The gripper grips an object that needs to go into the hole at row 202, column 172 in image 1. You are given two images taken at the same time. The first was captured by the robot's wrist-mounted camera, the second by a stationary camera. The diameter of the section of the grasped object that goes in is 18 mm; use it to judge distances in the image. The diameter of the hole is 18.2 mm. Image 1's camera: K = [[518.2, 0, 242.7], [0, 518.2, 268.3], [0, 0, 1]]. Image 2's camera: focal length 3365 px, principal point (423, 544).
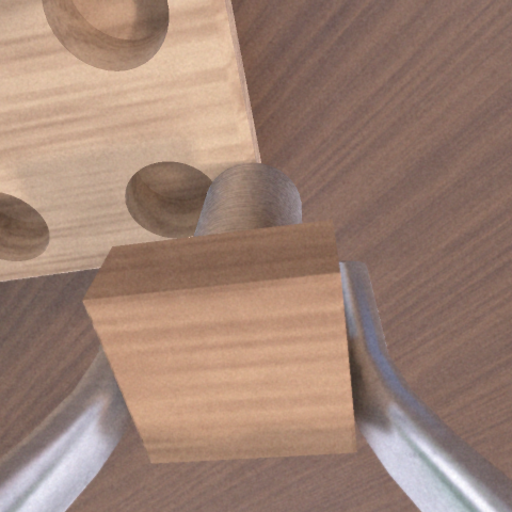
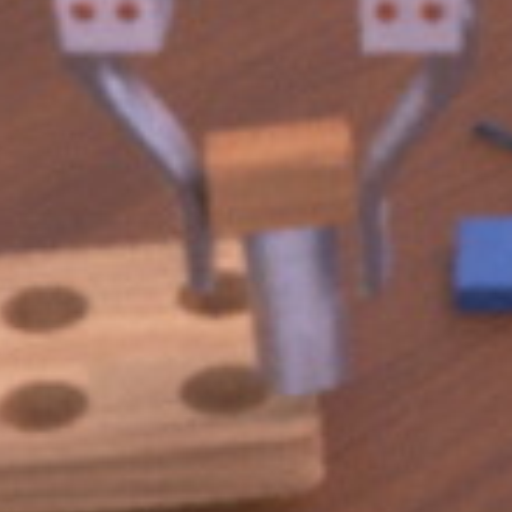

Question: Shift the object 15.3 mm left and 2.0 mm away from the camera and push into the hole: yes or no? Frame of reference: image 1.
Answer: No. Swing the object's tail end 5.2° right and 10.7° away from the camera, pivoting on its tip. Then make that move, and guide it straight in.

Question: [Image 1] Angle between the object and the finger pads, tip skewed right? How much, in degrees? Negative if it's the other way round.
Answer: 4.1
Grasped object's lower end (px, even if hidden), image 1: (253, 205)
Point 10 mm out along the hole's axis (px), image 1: (167, 236)
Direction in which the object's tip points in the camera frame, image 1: [0.07, -0.54, 0.84]
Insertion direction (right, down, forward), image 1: [0.00, -0.70, 0.72]
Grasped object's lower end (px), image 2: (305, 381)
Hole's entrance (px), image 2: (226, 389)
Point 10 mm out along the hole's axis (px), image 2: (222, 345)
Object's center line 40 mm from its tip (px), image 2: (281, 179)
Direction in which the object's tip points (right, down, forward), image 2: [0.10, 0.91, 0.40]
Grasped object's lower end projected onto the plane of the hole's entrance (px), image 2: (306, 389)
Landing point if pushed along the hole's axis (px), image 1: (253, 199)

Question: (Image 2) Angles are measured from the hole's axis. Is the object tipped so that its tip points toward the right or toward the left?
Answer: Its tip points toward the right.
